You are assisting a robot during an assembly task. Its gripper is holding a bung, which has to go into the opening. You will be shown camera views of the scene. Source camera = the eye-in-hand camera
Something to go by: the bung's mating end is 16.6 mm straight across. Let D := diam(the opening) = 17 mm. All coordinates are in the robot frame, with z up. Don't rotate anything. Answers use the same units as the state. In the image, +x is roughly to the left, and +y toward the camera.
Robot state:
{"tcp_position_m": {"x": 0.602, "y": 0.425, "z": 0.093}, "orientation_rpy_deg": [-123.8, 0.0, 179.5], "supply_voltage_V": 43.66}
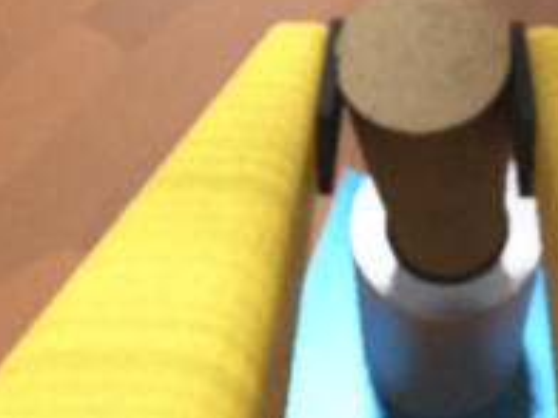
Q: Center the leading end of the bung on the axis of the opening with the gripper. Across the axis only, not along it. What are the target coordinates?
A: {"x": 0.602, "y": 0.421, "z": 0.093}
